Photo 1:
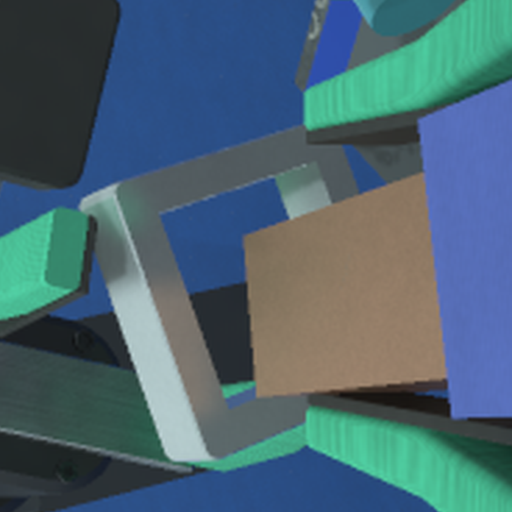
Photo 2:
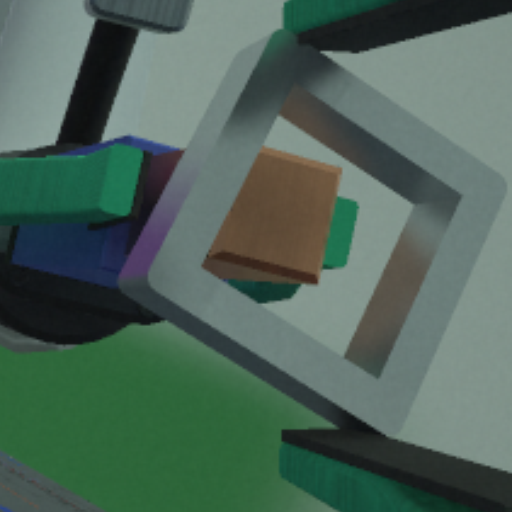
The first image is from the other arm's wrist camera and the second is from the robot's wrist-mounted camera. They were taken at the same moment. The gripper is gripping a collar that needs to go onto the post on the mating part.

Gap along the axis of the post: 17.4 mm
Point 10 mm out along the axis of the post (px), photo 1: (269, 325)
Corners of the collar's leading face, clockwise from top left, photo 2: (240, 44), (460, 192), (349, 435), (111, 287)
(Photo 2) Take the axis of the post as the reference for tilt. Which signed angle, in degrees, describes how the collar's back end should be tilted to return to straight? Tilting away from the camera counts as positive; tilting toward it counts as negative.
-2.0°
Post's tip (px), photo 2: (281, 211)
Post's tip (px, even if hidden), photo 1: (315, 316)
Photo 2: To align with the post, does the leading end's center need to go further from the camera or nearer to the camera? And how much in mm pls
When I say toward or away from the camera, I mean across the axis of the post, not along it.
Further, 7.8 mm
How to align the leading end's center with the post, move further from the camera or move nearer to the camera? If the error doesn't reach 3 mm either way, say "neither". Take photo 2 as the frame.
Further
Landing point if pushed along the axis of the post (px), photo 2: (232, 238)
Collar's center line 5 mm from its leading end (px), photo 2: (316, 233)
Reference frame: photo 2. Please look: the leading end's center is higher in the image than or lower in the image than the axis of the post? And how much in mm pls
Lower, 3.5 mm
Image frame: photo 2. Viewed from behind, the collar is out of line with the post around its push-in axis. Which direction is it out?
Clockwise
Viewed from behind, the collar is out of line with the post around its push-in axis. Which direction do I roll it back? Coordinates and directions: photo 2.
Counterclockwise
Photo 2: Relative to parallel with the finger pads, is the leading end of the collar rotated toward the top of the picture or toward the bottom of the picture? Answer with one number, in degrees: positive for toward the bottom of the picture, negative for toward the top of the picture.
6.1
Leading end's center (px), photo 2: (294, 237)
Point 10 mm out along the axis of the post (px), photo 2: (318, 209)
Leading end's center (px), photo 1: (274, 280)
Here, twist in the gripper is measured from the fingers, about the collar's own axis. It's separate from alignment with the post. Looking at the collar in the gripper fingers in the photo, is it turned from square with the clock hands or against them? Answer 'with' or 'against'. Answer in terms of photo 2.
with
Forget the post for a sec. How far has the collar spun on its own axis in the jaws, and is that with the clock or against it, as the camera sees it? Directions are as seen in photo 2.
30.7 degrees with the clock
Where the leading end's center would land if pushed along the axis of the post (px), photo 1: (353, 259)
